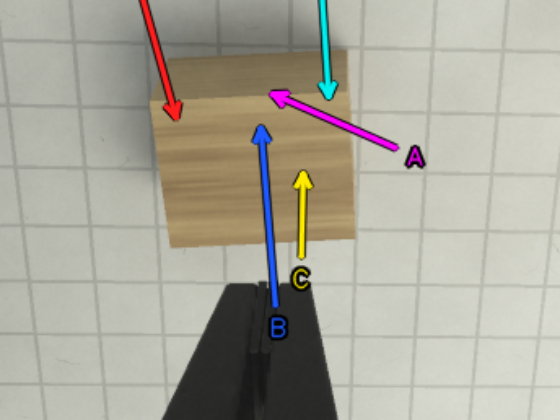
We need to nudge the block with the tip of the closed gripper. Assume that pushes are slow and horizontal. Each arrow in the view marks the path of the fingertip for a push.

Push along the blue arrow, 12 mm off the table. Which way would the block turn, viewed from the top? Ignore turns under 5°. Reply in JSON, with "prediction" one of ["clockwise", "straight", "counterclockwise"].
{"prediction": "straight"}
